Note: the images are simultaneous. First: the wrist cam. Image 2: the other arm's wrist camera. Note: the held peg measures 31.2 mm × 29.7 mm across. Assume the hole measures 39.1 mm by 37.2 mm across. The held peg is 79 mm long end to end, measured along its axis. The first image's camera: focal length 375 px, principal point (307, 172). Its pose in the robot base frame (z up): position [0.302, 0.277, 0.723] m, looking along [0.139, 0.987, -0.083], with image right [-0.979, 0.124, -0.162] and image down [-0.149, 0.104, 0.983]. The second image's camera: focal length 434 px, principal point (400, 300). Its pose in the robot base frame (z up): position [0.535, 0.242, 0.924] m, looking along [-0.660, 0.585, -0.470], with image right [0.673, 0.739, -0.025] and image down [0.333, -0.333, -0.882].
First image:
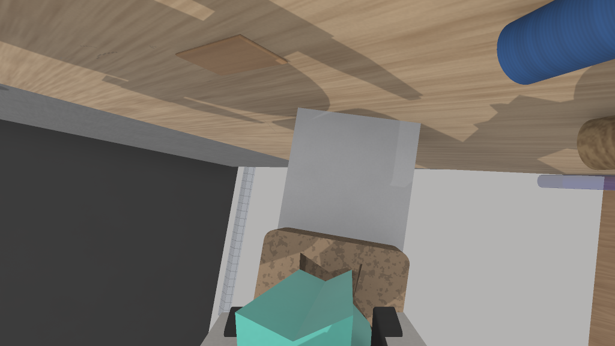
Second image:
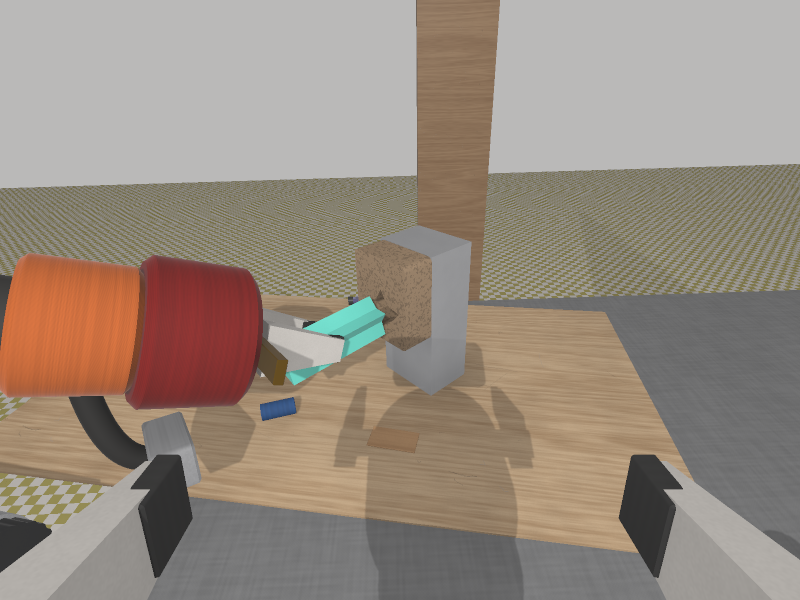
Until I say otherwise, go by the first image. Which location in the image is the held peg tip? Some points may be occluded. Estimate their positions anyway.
(325, 307)

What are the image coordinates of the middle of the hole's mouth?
(324, 301)

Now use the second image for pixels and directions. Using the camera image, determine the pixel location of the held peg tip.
(374, 315)

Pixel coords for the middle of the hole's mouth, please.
(381, 313)

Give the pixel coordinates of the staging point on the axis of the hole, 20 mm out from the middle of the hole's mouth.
(361, 322)

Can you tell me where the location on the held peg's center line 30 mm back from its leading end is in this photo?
(342, 332)

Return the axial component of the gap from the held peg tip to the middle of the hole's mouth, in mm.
6.8 mm

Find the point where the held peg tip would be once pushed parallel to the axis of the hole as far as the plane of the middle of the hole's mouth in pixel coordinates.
(380, 312)

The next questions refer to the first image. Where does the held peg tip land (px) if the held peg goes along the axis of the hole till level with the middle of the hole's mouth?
(327, 302)

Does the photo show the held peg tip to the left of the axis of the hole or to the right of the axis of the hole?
right

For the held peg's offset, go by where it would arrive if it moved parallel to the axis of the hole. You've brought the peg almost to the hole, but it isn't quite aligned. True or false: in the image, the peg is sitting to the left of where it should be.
False

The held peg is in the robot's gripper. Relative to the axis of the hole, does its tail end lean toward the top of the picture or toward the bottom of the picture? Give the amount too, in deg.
up, 3°

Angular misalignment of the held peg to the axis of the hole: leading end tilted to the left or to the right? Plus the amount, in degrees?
left, 1°

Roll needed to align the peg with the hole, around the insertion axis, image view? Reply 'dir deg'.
cw 10
